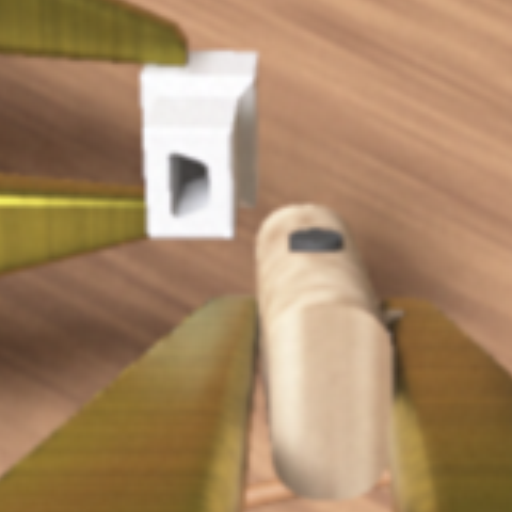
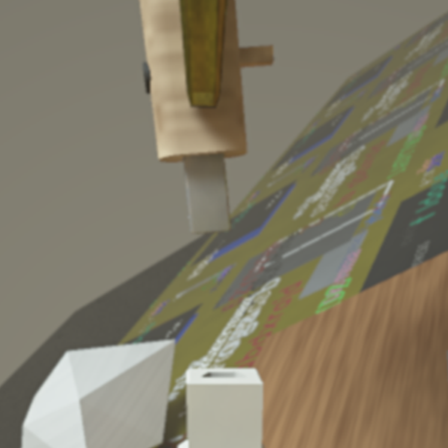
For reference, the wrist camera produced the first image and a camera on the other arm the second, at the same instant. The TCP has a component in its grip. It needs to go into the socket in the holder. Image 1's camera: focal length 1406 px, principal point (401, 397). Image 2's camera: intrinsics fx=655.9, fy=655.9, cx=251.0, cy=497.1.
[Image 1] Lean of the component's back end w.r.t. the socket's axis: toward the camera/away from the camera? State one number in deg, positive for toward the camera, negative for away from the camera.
+6
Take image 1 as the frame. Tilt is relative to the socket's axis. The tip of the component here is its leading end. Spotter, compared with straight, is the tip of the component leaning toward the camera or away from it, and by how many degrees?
Away from the camera, 6°
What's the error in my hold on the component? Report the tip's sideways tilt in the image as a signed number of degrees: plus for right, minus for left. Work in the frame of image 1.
-3°
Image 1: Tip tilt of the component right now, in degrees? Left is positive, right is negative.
+3°
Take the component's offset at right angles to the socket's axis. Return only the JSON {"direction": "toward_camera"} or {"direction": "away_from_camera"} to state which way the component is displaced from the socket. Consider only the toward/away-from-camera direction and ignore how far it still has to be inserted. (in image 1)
{"direction": "toward_camera"}
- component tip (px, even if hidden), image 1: (297, 249)
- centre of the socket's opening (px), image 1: (189, 185)
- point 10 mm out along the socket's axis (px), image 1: (179, 224)
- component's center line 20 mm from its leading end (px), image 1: (315, 332)
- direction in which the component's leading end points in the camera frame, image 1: [-0.13, -0.38, 0.92]
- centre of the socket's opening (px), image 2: (223, 374)
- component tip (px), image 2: (210, 232)
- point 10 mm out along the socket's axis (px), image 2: (223, 303)
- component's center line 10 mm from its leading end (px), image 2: (203, 157)
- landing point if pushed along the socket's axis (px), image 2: (211, 359)
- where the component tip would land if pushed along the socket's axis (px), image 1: (300, 173)
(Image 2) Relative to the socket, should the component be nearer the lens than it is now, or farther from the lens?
Nearer
